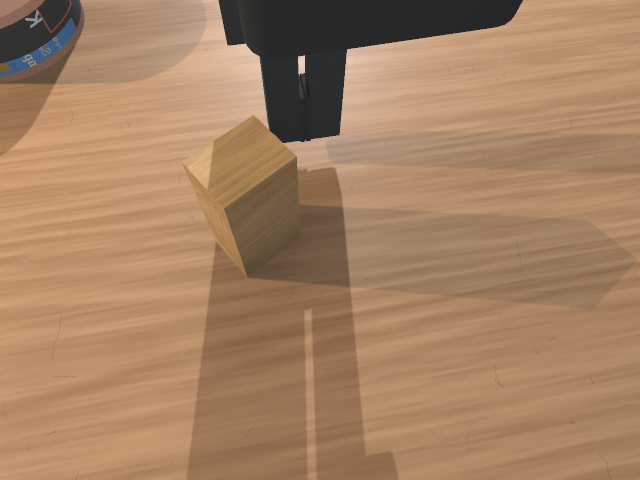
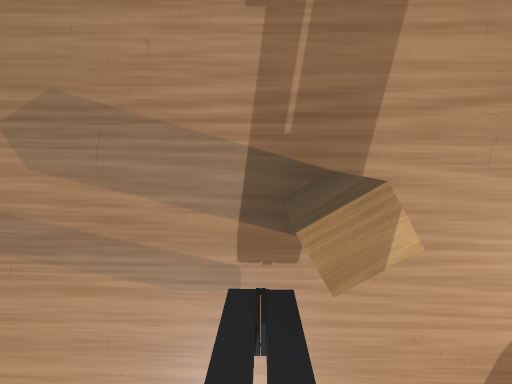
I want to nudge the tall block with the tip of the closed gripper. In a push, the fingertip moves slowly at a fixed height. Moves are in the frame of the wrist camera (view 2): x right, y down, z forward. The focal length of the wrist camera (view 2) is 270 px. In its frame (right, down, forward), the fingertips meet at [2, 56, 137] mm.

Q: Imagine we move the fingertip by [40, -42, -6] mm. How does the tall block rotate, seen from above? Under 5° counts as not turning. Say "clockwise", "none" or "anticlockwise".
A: anticlockwise

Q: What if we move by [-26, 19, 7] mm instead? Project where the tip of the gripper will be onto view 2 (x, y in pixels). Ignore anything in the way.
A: [212, 331]

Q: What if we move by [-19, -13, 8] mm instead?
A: [225, 271]
